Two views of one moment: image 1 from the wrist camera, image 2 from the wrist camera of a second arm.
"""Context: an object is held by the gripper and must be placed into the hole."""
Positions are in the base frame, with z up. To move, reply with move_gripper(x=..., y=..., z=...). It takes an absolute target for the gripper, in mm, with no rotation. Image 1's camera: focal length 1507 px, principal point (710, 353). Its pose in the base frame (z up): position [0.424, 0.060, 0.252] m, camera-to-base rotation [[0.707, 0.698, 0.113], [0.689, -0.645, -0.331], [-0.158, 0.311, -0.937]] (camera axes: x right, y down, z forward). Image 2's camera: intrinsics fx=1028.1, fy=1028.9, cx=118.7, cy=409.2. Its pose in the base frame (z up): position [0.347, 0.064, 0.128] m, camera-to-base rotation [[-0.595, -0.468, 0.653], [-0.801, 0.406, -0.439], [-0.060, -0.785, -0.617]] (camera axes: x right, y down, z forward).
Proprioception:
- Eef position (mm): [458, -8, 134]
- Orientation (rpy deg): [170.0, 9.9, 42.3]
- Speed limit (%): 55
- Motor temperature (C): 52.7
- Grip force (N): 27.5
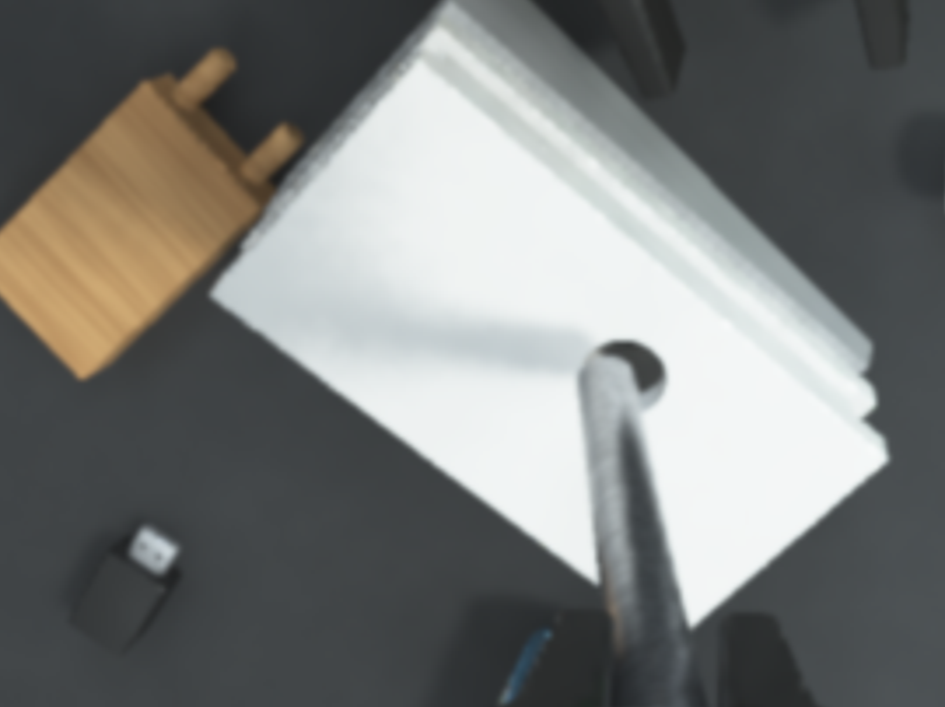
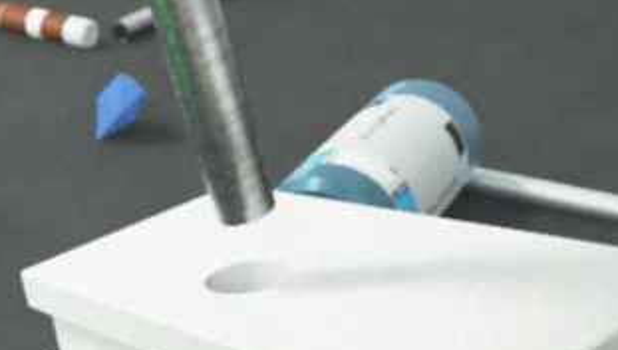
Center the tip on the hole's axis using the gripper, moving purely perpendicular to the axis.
move_gripper(x=463, y=-10, z=133)
